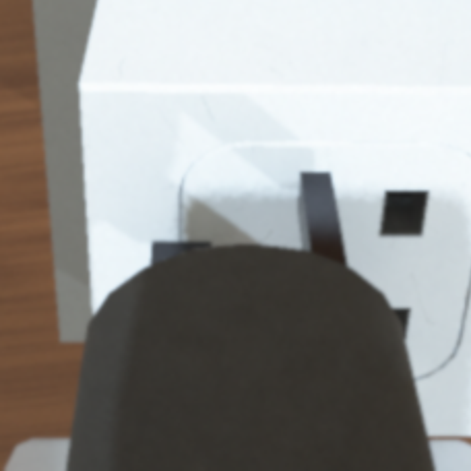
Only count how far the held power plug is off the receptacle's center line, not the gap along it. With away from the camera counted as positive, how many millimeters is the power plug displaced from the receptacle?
-6.9 mm
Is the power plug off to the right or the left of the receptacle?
It's off to the left.
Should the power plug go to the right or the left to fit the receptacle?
It should go to the right.
